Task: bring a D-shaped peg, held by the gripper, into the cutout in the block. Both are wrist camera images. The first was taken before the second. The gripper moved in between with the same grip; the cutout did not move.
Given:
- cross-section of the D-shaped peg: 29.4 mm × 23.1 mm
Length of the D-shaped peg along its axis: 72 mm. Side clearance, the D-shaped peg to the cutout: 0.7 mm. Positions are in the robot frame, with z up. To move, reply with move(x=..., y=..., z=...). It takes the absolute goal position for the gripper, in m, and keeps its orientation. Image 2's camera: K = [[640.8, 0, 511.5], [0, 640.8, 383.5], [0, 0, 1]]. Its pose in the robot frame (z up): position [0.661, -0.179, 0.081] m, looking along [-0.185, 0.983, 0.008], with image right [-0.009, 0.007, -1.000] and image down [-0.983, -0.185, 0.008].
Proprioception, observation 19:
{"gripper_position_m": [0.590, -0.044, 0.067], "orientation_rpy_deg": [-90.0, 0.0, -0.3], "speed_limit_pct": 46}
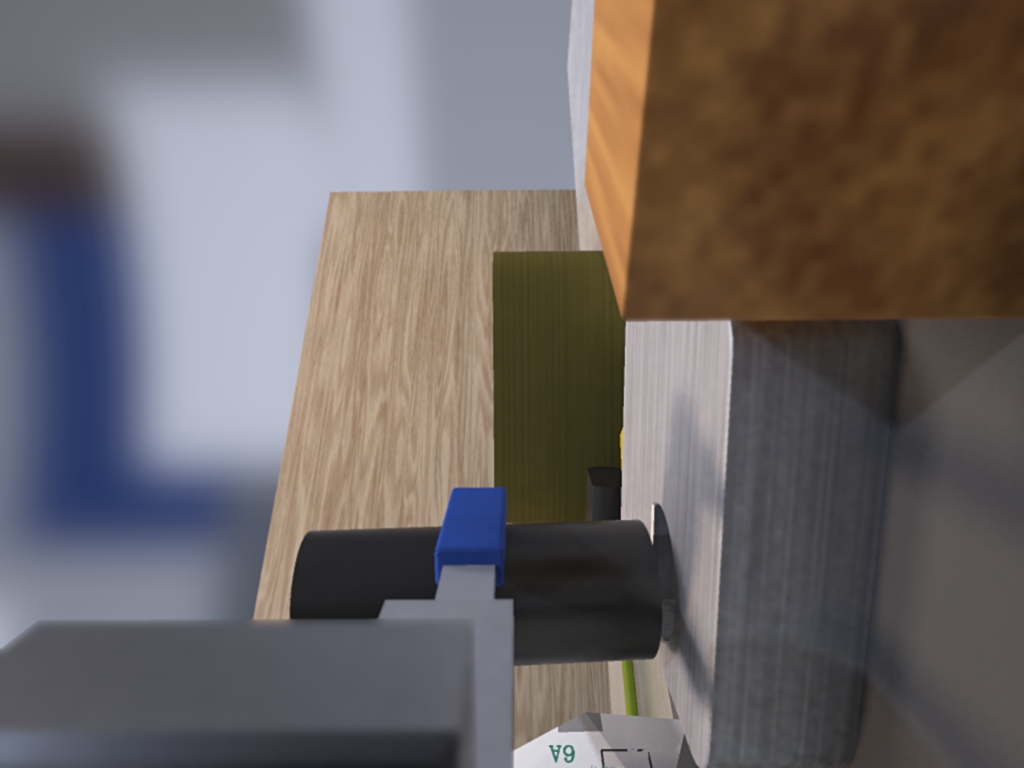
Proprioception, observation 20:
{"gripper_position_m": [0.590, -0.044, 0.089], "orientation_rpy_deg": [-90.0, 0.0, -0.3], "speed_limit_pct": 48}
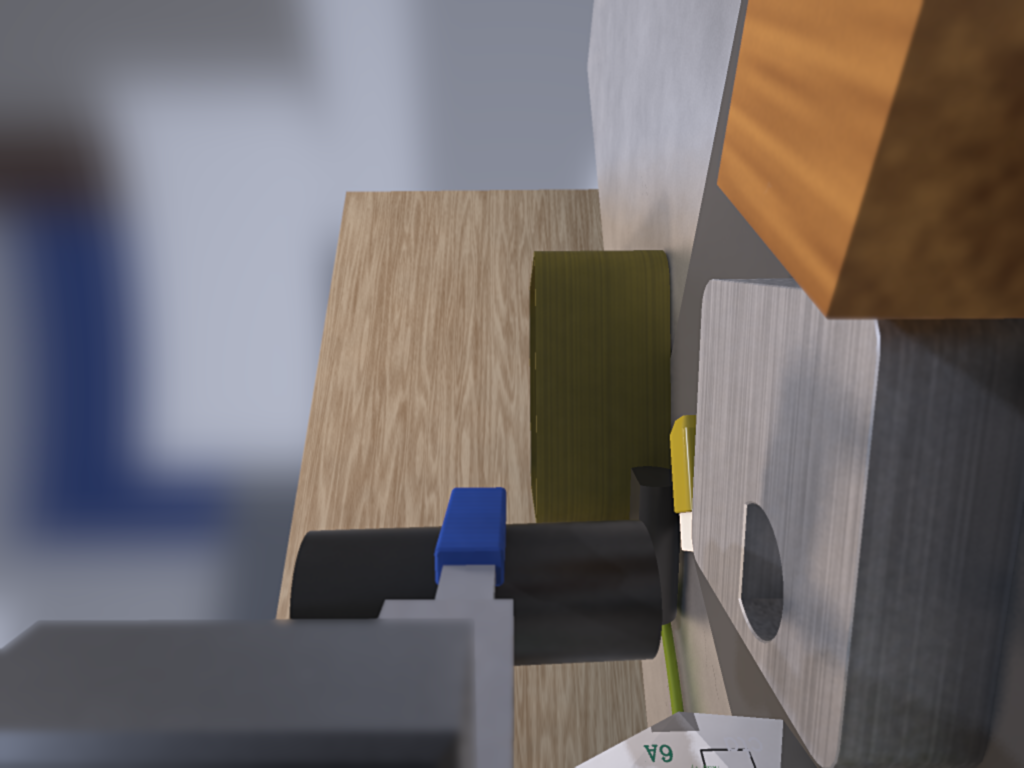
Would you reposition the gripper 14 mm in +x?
move(x=0.604, y=-0.044, z=0.089)
